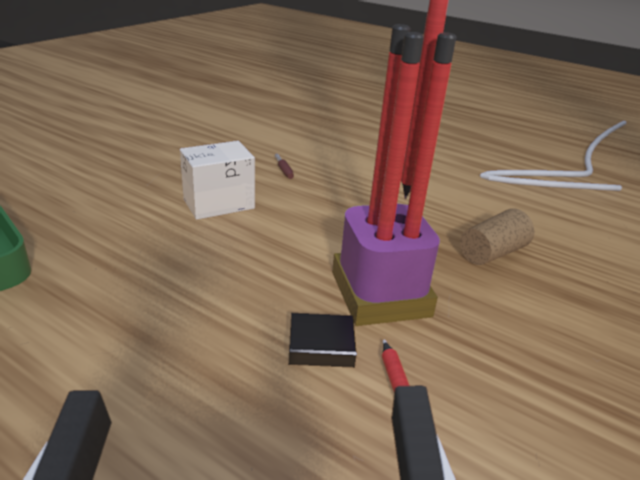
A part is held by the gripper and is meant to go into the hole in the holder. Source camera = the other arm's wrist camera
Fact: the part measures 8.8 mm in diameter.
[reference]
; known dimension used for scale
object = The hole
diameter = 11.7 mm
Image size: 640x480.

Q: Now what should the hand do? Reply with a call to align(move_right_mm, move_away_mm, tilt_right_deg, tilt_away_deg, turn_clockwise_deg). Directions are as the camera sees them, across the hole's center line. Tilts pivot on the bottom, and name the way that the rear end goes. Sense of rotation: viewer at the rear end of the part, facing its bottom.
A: align(-0.7, 0.3, 0, 0, 0)

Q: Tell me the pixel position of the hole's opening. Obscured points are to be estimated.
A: (400, 218)

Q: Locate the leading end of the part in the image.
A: (405, 199)

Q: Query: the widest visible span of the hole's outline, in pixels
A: 20

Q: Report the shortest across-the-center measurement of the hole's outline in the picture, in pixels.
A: 10

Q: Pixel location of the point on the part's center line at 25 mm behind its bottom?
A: (412, 159)

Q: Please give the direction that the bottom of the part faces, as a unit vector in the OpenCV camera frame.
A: [-0.06, 0.85, 0.53]

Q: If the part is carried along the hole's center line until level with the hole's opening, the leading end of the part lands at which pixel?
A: (402, 218)

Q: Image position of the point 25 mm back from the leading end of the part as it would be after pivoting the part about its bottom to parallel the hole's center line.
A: (412, 159)

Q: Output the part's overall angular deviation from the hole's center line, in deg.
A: 0

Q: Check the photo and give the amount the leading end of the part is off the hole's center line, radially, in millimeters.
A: 1
